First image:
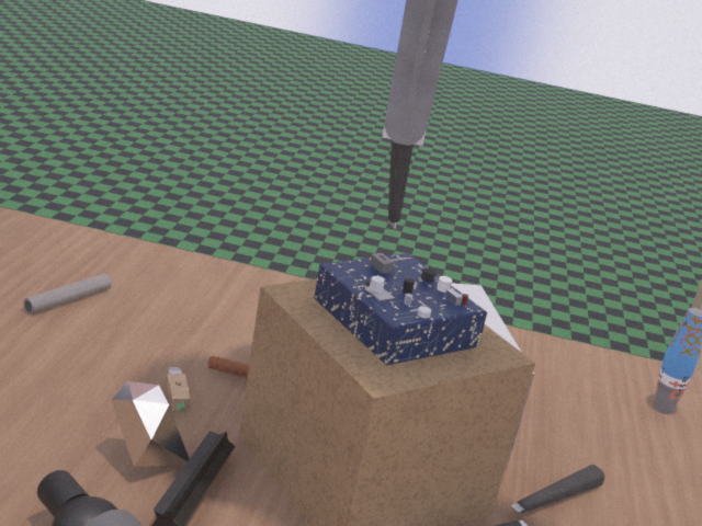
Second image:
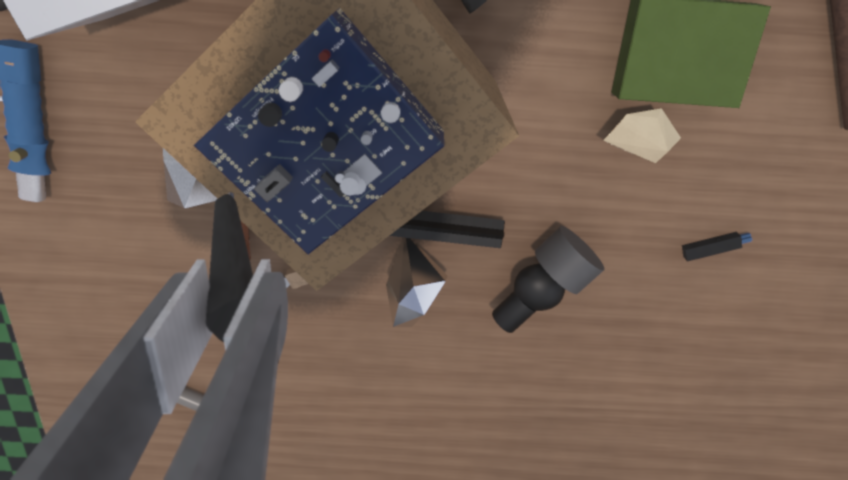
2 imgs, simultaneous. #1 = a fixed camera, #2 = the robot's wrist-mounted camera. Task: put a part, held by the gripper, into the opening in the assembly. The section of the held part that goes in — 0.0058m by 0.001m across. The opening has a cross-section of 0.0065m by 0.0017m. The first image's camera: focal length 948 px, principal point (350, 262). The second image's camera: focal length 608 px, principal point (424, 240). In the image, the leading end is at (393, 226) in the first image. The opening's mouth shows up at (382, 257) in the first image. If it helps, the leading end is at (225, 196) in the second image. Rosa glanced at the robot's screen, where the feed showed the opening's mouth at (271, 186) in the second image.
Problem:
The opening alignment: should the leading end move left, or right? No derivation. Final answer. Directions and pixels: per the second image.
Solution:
right
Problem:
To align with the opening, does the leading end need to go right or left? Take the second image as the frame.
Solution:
right
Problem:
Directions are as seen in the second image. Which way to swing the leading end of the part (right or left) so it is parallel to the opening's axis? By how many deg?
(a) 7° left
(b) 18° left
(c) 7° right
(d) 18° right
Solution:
d
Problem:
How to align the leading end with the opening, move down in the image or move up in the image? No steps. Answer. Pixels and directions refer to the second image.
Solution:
down
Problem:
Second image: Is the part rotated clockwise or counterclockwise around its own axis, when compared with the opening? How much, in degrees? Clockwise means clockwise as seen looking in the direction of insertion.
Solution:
clockwise, 13°
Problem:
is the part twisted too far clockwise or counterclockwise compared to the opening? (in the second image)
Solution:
clockwise
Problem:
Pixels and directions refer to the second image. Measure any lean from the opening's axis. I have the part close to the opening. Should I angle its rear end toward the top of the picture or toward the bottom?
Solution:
Top
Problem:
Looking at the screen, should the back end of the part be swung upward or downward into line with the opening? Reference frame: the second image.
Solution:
upward
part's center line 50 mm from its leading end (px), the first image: (401, 148)
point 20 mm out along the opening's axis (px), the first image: (389, 222)
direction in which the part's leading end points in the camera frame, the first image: [-0.05, 0.74, 0.68]
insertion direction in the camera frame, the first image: [-0.16, 0.89, 0.42]
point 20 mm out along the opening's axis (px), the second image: (256, 209)
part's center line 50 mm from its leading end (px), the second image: (231, 277)
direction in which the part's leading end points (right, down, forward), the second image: [-0.30, -0.49, 0.82]
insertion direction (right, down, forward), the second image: [0.01, -0.45, 0.89]
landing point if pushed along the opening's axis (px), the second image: (236, 181)
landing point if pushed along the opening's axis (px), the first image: (388, 249)
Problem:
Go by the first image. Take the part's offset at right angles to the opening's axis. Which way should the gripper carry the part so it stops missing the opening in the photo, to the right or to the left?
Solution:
It should carry it to the left.
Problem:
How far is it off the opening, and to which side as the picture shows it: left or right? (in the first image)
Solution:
2.0 mm to the right
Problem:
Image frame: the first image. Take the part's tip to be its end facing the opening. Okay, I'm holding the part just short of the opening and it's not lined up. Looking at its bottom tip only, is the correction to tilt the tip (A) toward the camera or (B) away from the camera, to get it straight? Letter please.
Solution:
A
